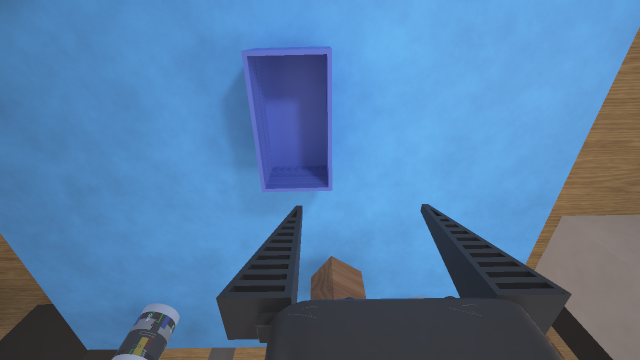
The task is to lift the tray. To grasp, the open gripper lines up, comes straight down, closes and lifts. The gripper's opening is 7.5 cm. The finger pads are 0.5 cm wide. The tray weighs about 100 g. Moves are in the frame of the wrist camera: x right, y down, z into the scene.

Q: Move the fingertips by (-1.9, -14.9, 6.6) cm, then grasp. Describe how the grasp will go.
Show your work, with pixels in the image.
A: Open fingertips: (285, 31) and (371, 30)
Their height above the table: 2.9 cm
Way in: clear.
Between the pads: nothing. They close 1.0 cm to the side of it.
Answer: The fingers miss it, and close on air.
